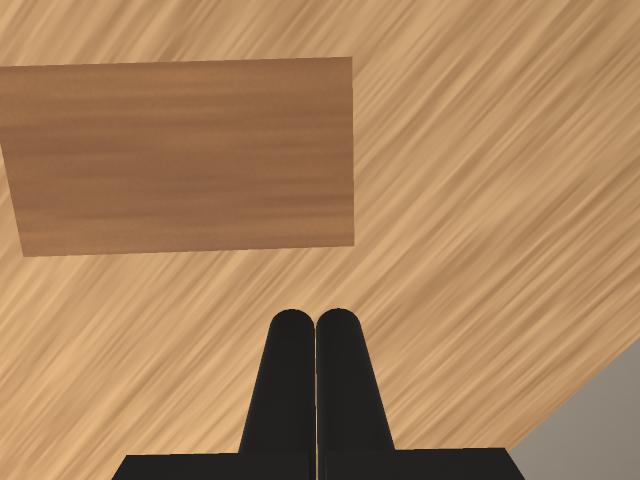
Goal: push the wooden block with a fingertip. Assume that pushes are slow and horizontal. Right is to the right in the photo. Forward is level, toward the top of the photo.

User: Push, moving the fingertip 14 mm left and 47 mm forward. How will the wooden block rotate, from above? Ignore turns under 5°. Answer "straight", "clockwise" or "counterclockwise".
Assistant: counterclockwise
